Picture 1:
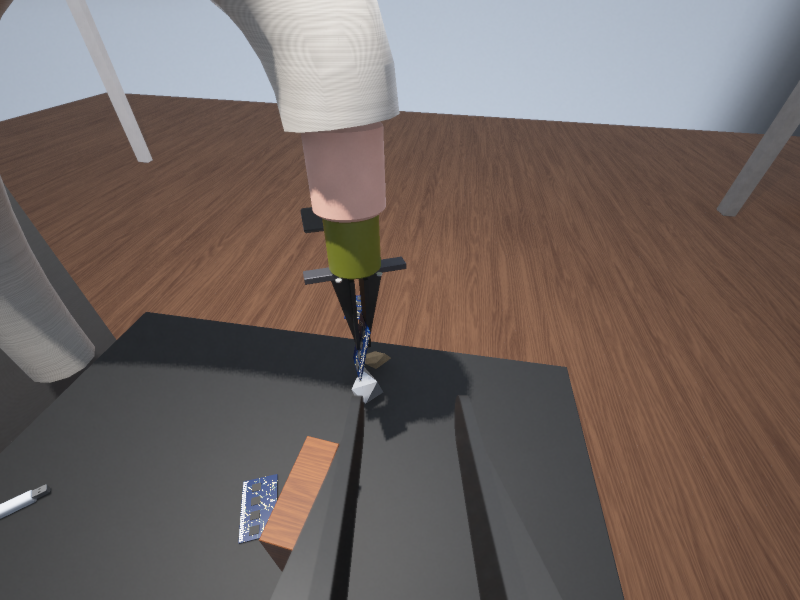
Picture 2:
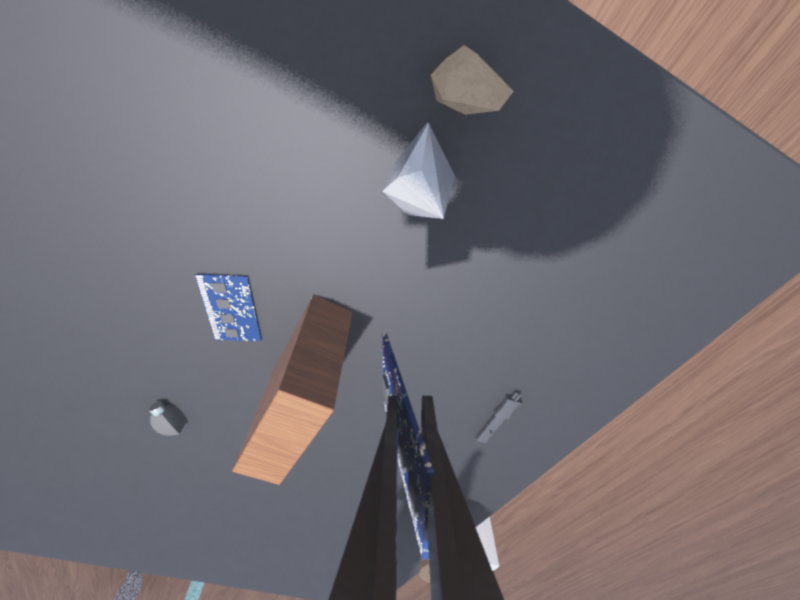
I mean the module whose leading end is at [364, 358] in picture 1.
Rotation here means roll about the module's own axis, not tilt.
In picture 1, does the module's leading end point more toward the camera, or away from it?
toward

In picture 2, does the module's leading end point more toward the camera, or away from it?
away

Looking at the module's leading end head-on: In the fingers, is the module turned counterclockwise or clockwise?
clockwise

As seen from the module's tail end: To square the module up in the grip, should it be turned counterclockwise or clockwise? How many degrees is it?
12° clockwise
